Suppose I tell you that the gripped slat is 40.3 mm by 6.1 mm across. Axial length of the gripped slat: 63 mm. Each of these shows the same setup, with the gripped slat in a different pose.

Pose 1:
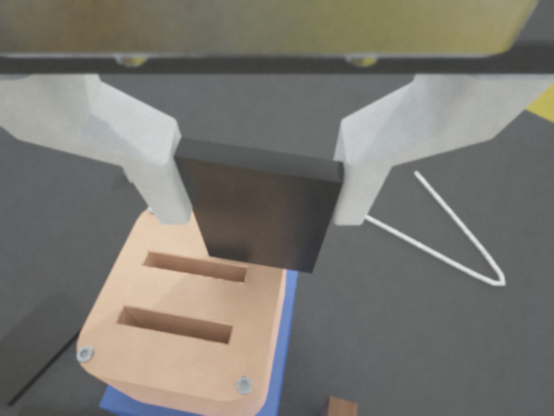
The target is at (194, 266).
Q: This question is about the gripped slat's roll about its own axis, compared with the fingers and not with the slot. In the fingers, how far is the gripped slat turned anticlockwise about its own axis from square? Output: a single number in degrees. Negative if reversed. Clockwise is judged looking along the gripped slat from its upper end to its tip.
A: -9

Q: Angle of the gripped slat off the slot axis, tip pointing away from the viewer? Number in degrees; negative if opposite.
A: +8

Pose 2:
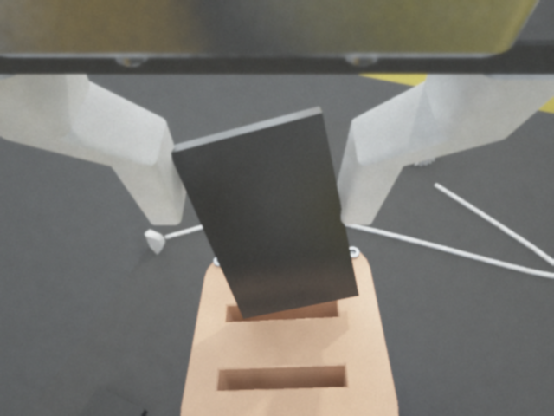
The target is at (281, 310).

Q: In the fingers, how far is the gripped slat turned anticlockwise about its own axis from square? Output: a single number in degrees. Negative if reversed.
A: +1

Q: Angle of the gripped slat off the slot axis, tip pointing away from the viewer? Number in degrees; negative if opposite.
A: -15
